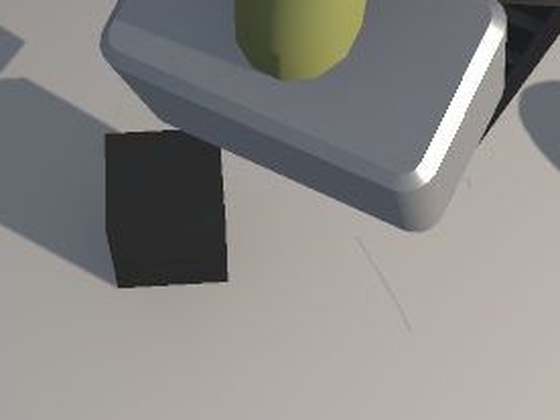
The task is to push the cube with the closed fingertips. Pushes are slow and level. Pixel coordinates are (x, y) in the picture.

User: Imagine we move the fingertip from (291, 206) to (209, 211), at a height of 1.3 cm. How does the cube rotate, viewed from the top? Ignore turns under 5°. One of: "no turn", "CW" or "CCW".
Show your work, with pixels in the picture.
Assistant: In the picture, it goes mostly left.
The center of mass is at (167, 209). Projected to the push's height, it's at (168, 213).
The push's line passes through the center of mass.
Pushing left, through the center of mass, slides it with almost no turn.
Answer: no turn
